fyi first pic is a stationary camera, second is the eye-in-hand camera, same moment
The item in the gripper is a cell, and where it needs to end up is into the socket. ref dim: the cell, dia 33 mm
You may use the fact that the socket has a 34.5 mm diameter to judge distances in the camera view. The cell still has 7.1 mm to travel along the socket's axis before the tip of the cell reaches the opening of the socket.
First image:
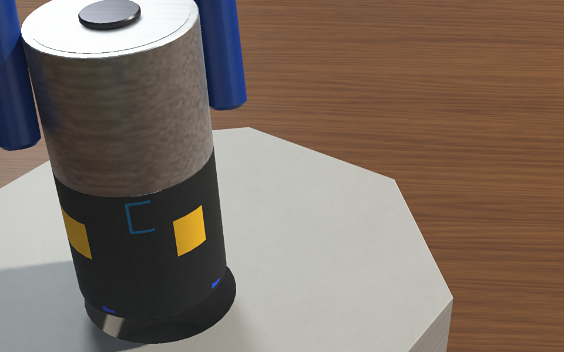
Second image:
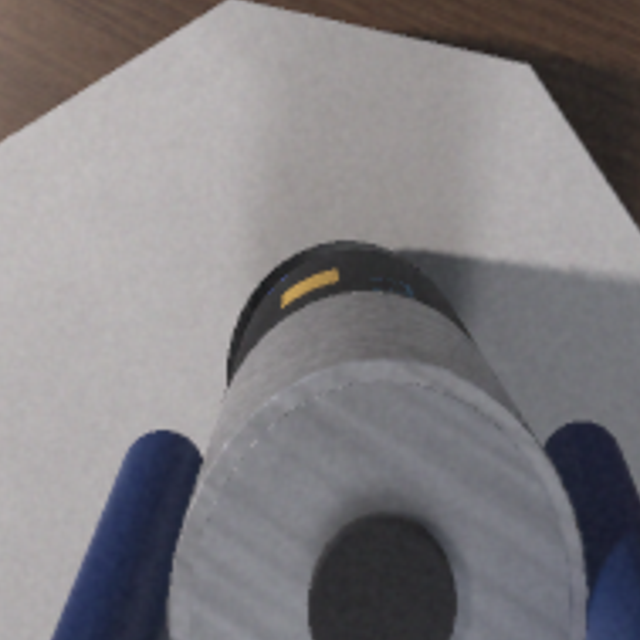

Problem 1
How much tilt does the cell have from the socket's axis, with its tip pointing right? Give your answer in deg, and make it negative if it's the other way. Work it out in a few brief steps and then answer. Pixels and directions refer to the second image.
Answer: Tip at (353, 377)
50 mm back along its center line: (373, 535)
If it were straight, that would be at (346, 533)
The difference has a component of 27.1 px right
At about 11.25 px/mm, that's 27.1 / 11.25 = 2.4 mm
Its tail end leans asin(2.4 / 50) = 3° that way, so its tip points left
Final answer: -3

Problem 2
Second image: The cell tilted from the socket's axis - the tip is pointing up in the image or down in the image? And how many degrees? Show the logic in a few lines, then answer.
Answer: Tip at (353, 377)
50 mm back along its center line: (373, 535)
If it were straight, that would be at (346, 533)
The difference has a component of 1.9 px down in the image
At about 13.25 px/mm, that's 1.9 / 13.25 = 0.1 mm
Its tail end leans asin(0.1 / 50) = 0° that way
Final answer: 0°

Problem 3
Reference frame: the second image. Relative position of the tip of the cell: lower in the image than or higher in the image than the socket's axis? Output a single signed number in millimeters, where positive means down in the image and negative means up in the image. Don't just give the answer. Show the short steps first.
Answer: Tip at (353, 377), socket at (345, 369)
Gap along the axis ≈ 7.1 mm
Pushed straight in, it lands at (354, 364)
Its miss has a component of 4.5 px up in the image
Scale that way ≈ 7.7 px/mm
Offset = 4.5 / 7.7 = 0.6 mm
Final answer: -0.6

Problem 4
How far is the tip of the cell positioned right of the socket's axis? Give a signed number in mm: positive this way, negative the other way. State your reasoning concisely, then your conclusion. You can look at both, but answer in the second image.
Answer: Tip at (353, 377), socket at (345, 369)
Gap along the axis ≈ 7.1 mm
Pushed straight in, it lands at (354, 364)
Its miss has a component of 9.4 px right
Scale that way ≈ 6.84 px/mm
Offset = 9.4 / 6.84 = 1.4 mm
Final answer: 1.4
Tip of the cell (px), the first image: (153, 269)
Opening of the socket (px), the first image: (160, 291)
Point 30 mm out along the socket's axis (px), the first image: (149, 181)
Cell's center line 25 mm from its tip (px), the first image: (137, 177)
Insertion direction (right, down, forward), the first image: [0.00, 0.84, 0.55]
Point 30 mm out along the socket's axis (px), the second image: (339, 438)
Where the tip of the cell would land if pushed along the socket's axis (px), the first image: (155, 294)
